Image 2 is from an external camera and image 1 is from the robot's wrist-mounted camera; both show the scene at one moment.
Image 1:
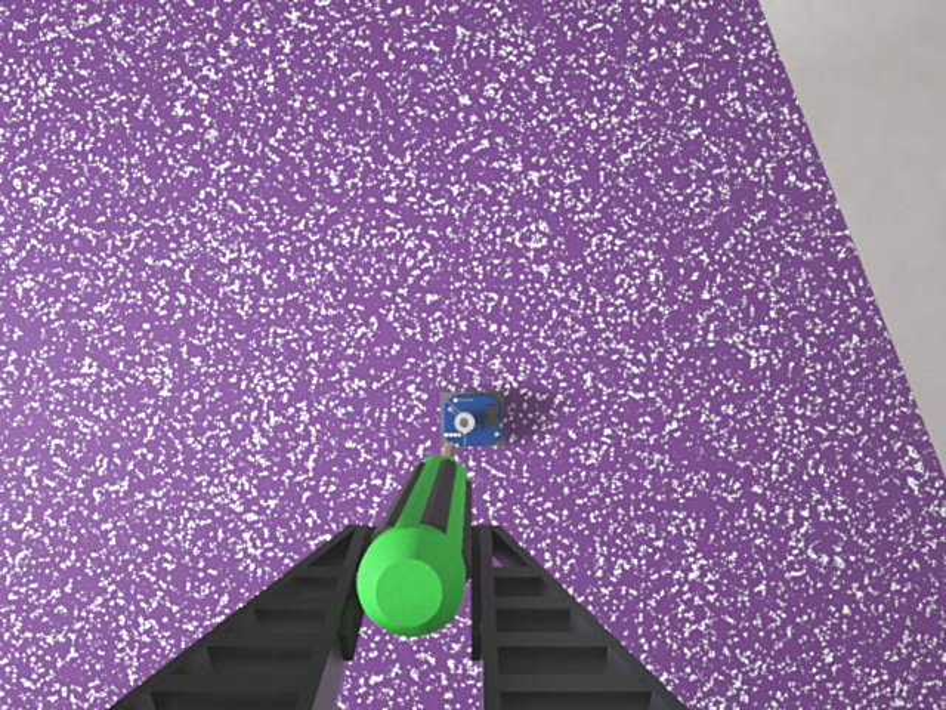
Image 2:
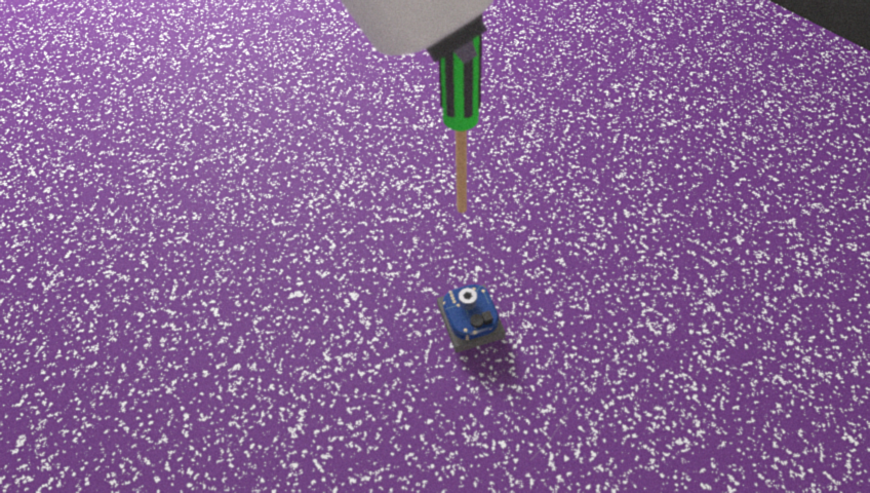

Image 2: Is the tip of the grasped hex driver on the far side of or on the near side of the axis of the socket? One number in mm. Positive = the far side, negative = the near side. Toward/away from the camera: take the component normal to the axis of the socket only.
3.4
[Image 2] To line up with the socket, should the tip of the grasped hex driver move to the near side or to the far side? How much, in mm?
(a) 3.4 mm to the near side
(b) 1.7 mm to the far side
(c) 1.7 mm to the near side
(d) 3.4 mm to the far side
a
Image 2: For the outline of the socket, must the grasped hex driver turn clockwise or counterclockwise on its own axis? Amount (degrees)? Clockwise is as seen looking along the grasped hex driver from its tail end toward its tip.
Hard to tell from this view: probably between 19° clockwise and 14° counterclockwise. I'd look again from closer, or from another side.
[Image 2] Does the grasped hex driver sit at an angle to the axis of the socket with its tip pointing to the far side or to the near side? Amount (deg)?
0°
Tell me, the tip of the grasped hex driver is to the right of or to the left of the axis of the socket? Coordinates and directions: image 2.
Left
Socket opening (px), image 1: [464, 422]
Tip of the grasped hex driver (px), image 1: [450, 447]
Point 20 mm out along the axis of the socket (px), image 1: [463, 427]
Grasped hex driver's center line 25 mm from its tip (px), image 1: [446, 460]
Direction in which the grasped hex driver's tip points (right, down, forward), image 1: [0.00, 0.03, 1.00]
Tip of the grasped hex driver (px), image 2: [461, 209]
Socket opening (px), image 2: [467, 295]
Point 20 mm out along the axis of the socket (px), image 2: [467, 274]
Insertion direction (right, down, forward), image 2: [0.03, 0.62, 0.78]
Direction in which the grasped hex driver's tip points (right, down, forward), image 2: [0.03, 0.62, 0.78]
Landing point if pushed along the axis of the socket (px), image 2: [462, 290]
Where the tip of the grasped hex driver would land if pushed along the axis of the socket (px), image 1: [456, 425]
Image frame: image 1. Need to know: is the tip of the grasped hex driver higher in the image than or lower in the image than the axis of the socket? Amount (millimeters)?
Lower, 1.6 mm
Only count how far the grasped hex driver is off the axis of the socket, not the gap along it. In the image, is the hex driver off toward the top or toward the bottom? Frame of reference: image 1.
Bottom
